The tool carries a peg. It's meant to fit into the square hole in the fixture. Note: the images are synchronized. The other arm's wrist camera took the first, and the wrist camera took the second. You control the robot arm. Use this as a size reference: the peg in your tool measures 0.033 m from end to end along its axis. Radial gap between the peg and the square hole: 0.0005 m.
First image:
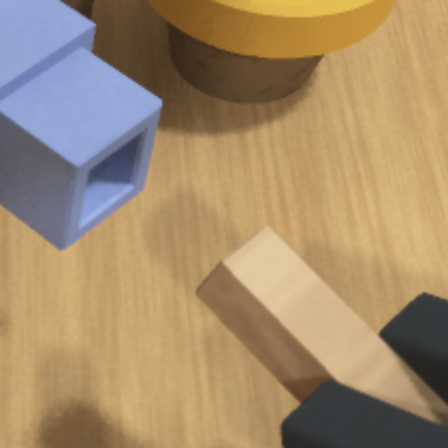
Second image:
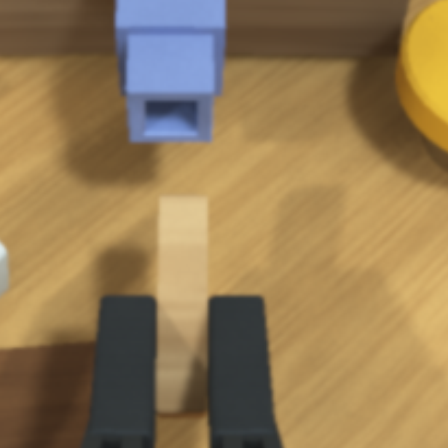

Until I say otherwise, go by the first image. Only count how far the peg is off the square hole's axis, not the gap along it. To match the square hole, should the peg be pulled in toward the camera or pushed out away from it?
Pulled in
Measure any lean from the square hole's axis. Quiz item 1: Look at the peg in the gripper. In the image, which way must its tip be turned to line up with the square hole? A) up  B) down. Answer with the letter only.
B
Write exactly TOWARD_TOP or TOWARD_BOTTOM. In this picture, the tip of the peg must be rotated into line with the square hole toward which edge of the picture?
TOWARD_BOTTOM
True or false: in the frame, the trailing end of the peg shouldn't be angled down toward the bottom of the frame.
True
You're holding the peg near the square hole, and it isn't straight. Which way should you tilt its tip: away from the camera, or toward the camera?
away
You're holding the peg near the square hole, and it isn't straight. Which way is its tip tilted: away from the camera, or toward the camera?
toward
